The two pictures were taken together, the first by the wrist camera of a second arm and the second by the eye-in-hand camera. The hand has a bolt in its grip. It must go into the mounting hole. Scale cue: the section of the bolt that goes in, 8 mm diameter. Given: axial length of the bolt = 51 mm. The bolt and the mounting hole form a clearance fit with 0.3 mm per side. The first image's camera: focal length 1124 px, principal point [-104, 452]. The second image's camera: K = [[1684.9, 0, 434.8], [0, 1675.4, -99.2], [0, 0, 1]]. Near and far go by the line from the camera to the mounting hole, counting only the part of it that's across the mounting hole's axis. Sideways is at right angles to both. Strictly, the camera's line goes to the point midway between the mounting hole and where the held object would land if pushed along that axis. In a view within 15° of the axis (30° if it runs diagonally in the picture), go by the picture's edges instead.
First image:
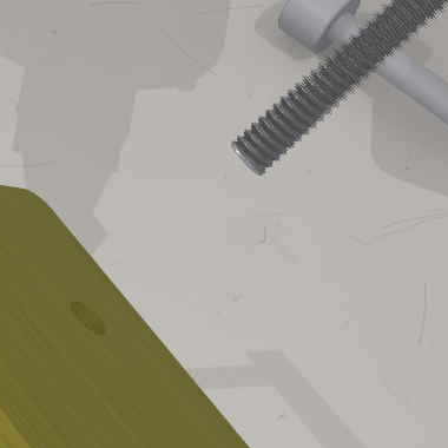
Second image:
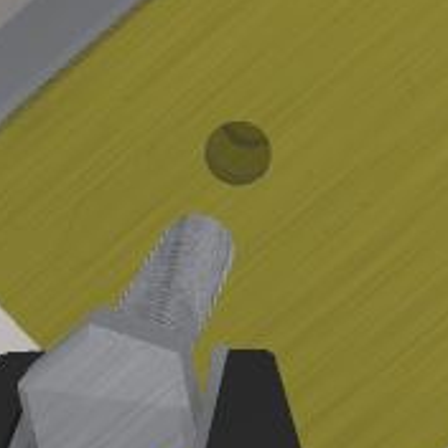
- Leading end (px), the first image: [245, 159]
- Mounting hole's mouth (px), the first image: [88, 317]
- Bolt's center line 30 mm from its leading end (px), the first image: [397, 22]
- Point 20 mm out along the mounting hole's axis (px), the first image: [161, 240]
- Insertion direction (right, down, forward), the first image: [-0.57, 0.62, 0.54]
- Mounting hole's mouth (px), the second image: [238, 153]
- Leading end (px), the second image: [197, 249]
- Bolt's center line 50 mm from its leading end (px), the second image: [107, 415]
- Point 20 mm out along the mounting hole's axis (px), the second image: [220, 201]
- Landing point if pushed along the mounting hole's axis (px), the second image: [237, 146]
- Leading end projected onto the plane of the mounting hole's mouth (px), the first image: [91, 319]

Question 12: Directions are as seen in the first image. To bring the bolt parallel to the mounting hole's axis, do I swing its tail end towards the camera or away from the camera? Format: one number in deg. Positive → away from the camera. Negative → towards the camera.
-2.7

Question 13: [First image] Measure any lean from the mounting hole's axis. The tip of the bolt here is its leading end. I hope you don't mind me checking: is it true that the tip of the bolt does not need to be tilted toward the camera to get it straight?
Yes

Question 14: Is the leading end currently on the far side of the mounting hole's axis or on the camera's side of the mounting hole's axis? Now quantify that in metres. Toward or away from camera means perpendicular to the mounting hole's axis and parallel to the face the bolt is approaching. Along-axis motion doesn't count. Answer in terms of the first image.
Far side, 0.0005 m

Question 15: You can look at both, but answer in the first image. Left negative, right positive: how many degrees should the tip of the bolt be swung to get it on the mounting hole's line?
4.3°

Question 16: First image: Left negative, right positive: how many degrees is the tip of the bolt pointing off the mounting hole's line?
-4.3°

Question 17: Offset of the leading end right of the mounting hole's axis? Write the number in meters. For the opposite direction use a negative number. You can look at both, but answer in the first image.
0.0008
